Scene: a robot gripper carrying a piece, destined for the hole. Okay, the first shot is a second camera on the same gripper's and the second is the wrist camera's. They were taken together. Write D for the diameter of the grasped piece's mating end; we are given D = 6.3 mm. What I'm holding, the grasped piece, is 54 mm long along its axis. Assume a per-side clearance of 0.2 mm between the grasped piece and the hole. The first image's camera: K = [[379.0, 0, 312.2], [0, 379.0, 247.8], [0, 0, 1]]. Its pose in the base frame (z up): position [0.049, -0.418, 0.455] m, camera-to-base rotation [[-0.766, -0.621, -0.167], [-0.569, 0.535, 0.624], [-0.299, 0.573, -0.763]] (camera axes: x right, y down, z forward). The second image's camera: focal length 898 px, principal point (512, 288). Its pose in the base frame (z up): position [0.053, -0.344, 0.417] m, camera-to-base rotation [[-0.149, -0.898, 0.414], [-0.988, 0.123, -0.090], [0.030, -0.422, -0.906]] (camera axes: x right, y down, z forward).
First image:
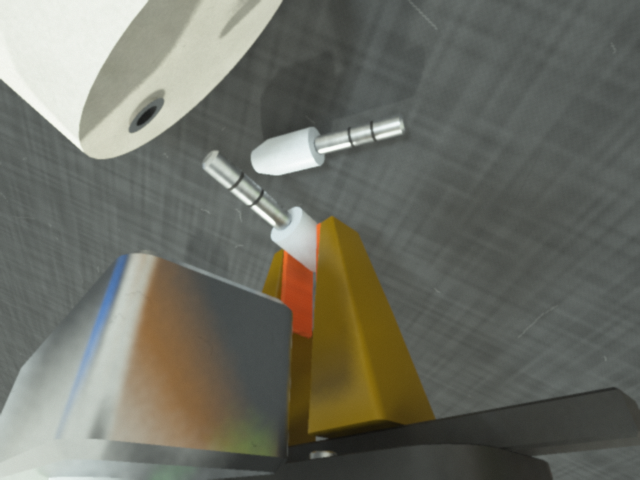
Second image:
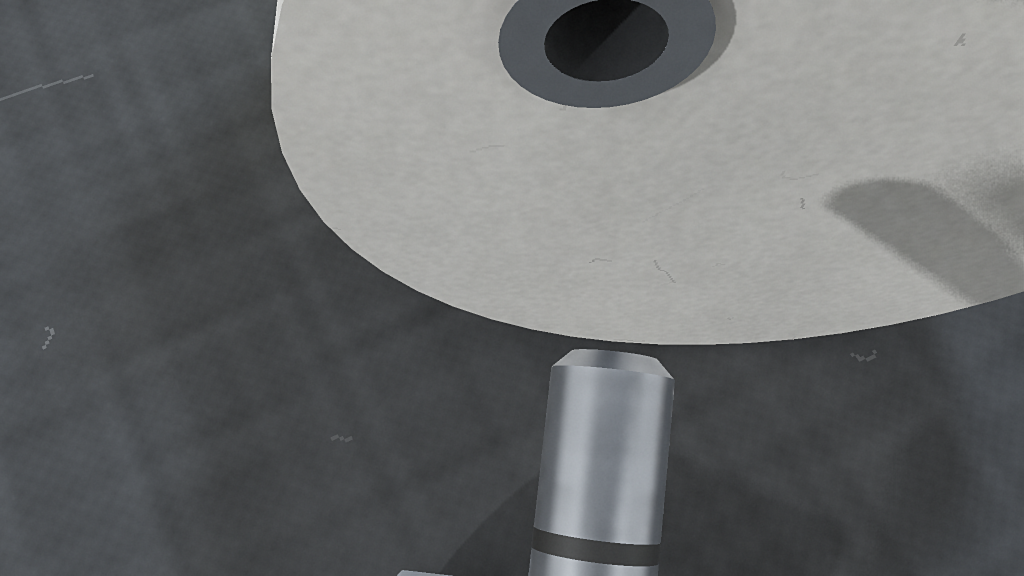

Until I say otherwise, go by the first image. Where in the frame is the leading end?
(207, 157)
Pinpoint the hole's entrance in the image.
(146, 115)
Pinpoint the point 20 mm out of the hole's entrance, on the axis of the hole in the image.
(209, 175)
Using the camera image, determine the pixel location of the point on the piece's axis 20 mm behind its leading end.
(262, 203)
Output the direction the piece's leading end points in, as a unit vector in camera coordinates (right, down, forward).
[-0.65, -0.55, -0.52]
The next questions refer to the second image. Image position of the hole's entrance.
(606, 42)
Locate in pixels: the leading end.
(614, 355)
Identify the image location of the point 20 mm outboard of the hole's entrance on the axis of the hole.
(637, 395)
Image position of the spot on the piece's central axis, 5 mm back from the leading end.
(604, 453)
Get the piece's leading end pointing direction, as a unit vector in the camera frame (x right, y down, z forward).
[0.12, -0.98, 0.16]
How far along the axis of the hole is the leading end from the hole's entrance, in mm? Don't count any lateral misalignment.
16 mm
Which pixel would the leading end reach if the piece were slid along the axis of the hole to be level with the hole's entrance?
(594, 99)
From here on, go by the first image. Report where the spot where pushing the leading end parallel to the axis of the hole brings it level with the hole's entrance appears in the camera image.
(159, 109)
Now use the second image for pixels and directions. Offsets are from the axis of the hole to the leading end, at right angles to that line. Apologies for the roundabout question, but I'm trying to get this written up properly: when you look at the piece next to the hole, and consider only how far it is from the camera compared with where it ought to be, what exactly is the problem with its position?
It's too far from the camera
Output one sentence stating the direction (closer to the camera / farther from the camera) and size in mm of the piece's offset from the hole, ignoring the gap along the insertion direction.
The piece is 5 mm farther from the camera.
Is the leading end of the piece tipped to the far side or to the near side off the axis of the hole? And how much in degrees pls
Near side, 15 degrees
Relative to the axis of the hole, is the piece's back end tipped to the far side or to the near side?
Far side
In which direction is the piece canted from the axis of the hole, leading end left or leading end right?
Right
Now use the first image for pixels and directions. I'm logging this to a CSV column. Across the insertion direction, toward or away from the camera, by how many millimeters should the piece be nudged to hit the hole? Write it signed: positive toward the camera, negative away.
4
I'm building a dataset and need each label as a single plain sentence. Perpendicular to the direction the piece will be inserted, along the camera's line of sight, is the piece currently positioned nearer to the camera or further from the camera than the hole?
It is positioned further from the camera.
